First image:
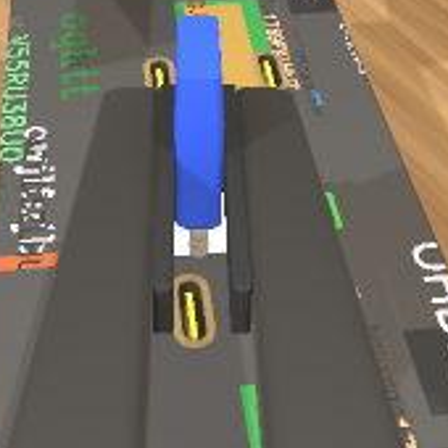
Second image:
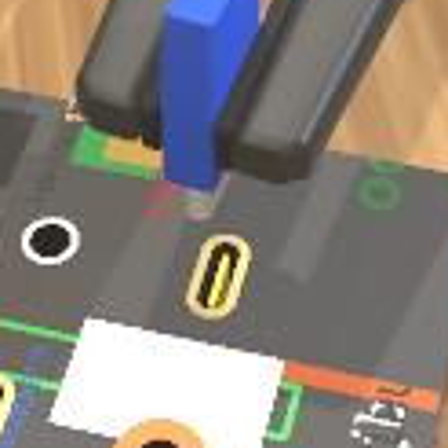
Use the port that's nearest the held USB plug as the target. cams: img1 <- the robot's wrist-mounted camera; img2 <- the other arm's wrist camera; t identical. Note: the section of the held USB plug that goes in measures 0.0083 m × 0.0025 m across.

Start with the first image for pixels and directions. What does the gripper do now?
Roll the held USB plug 6 degrees anticlockwise, as seen from its upper end. Shift the held USB plug 0.6 mm to the left. Then slide it straight in.
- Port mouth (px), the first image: [191, 309]
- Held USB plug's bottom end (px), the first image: [198, 230]
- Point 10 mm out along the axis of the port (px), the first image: [192, 256]
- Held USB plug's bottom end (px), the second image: [210, 189]
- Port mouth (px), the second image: [218, 275]
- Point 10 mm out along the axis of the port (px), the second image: [217, 216]
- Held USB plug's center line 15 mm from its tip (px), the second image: [211, 85]
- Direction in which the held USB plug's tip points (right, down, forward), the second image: [0.00, 0.61, 0.79]
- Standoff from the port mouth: 14.3 mm
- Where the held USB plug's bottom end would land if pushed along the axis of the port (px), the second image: [212, 276]
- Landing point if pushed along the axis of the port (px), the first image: [196, 308]
